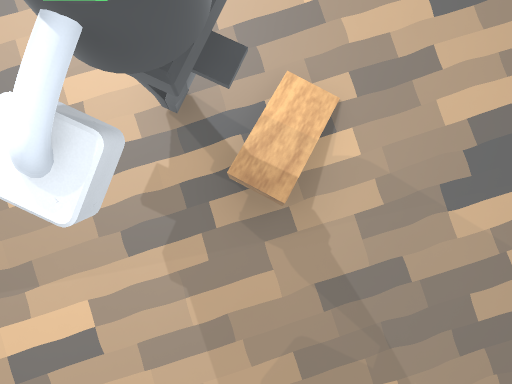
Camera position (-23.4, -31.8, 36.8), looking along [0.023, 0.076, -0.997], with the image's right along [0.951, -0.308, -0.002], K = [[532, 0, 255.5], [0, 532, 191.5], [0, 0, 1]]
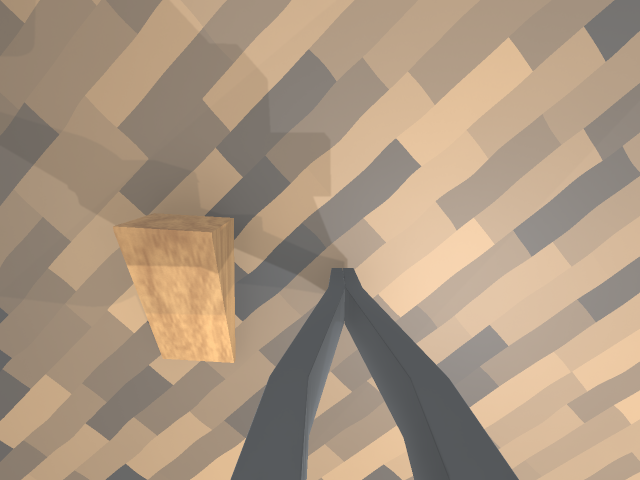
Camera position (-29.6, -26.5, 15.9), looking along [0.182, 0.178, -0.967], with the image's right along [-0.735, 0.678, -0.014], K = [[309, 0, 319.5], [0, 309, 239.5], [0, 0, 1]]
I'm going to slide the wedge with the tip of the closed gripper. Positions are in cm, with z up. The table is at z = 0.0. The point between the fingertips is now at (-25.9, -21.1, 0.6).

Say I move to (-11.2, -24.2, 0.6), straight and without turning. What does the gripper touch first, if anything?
The wedge
